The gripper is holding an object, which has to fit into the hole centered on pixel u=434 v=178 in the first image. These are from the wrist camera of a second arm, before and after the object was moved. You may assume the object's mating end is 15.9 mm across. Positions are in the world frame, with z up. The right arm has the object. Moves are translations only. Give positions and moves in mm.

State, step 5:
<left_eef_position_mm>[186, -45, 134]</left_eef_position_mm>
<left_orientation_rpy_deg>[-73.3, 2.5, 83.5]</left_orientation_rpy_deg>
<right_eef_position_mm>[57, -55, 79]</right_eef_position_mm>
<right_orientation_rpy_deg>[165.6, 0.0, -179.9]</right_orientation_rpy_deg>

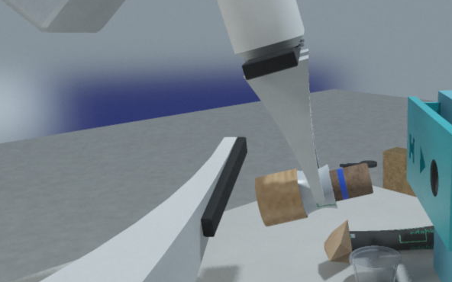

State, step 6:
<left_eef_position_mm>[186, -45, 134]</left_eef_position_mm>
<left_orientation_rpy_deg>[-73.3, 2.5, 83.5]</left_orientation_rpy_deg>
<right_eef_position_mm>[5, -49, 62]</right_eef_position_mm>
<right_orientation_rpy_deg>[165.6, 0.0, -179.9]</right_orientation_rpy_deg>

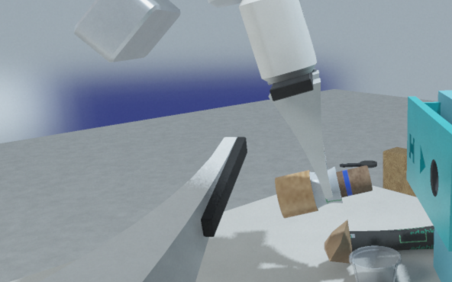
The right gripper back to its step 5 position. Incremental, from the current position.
[52, -6, 17]

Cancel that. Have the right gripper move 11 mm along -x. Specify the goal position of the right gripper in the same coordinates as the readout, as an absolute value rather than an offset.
[-6, -49, 62]
